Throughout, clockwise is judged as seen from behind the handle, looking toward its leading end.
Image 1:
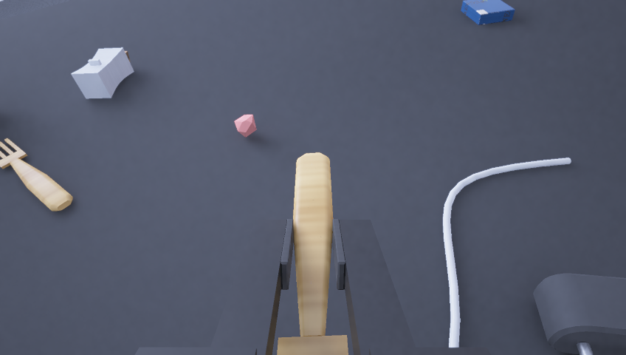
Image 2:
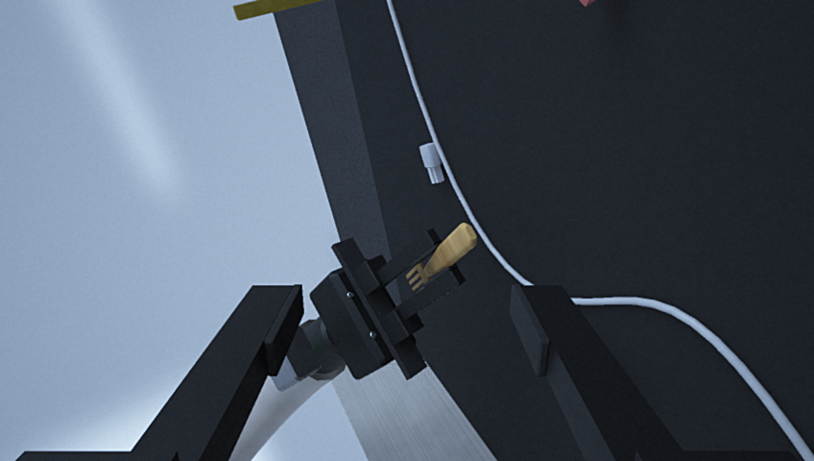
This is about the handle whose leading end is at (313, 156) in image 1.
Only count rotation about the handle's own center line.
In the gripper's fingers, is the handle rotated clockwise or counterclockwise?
counterclockwise
